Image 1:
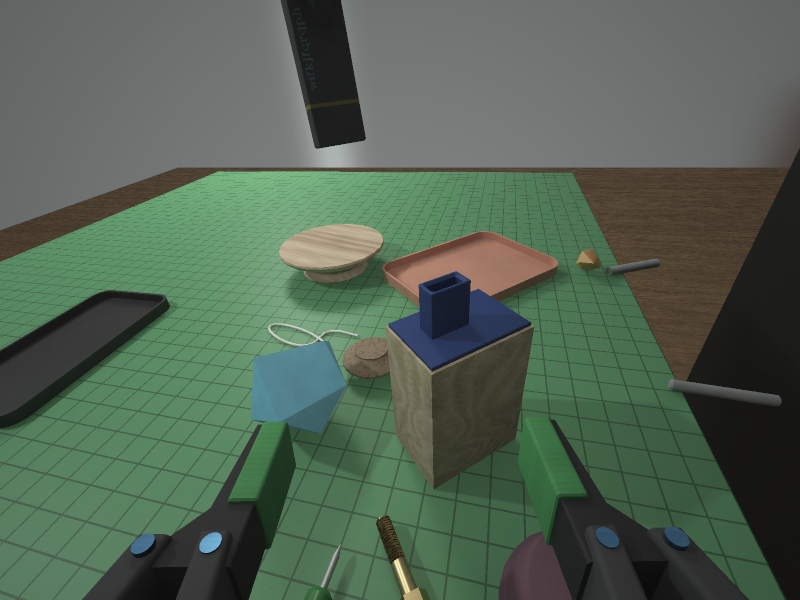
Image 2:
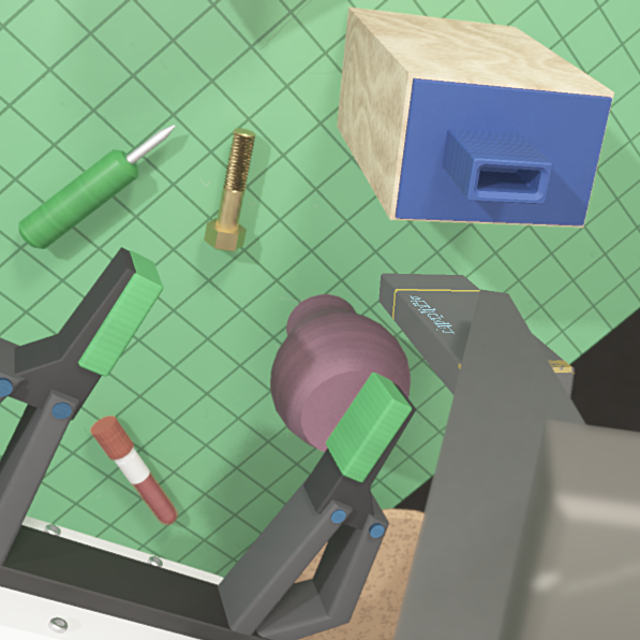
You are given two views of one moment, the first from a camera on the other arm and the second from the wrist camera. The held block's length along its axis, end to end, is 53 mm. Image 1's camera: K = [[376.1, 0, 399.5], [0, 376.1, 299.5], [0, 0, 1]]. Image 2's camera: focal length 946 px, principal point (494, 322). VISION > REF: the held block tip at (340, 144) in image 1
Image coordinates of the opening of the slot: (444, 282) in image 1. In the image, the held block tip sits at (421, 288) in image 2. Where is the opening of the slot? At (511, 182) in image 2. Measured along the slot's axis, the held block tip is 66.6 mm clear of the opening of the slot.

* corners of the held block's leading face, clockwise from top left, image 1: (316, 148), (321, 148), (364, 140), (359, 141)
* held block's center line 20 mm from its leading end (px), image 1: (326, 76)
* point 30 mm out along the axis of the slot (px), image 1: (445, 221)
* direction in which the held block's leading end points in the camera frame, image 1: [0.16, 0.91, 0.39]
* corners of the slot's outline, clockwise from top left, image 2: (482, 168), (543, 172), (538, 195), (478, 192)
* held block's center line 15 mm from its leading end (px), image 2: (443, 310)
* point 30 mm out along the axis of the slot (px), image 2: (551, 226)
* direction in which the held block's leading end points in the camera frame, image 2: [-0.33, -0.30, 0.90]
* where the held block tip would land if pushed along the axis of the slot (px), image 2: (355, 169)
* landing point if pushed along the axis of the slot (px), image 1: (363, 309)

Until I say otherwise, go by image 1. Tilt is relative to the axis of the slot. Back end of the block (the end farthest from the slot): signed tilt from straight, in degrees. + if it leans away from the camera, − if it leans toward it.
9.4°

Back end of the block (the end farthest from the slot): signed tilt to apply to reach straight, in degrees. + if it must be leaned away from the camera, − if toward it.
-9.4°

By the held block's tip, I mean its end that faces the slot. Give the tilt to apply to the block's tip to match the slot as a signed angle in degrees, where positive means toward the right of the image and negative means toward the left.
-5.7°

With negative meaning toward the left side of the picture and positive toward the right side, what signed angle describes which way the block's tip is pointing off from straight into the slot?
+5.7°

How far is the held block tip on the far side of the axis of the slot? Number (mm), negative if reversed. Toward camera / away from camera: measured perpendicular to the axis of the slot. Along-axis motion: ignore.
-19.4

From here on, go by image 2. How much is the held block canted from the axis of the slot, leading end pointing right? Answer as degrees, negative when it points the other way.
-1.5

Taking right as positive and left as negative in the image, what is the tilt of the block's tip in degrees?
-1.5°
